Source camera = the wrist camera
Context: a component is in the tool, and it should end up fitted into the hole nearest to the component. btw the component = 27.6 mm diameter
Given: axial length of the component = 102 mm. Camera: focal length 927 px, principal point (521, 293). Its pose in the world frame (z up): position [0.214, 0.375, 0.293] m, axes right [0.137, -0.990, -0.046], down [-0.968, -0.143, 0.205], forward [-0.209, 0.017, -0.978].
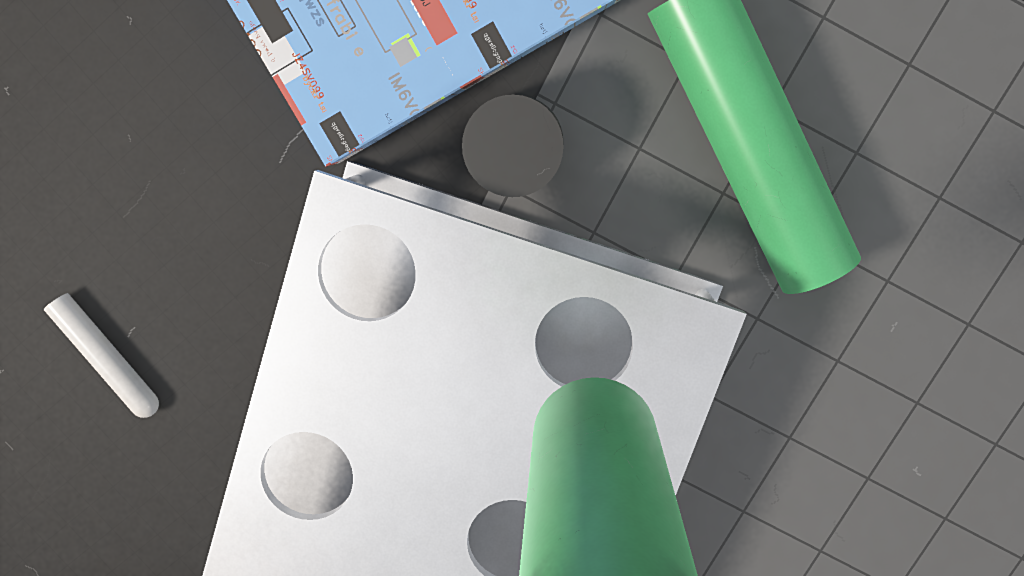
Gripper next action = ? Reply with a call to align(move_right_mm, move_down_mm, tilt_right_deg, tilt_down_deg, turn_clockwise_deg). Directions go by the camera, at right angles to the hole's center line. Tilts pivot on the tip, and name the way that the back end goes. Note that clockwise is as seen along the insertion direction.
align(-0.9, 0.4, 0, 0, 0)

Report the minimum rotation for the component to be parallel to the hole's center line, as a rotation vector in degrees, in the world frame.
[0, 0, 0]

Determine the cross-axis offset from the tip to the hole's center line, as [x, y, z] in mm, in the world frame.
[-0.5, 0.8, 0.0]

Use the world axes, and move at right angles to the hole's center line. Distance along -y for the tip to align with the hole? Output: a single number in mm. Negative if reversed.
-0.8
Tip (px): (594, 436)
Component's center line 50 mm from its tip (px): (603, 541)
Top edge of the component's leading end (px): (595, 377)
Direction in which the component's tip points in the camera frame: [0.05, -0.20, 0.98]
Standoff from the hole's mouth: 80.6 mm
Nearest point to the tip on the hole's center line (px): (590, 438)
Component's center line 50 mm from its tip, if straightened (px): (603, 541)
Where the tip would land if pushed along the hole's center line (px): (586, 343)
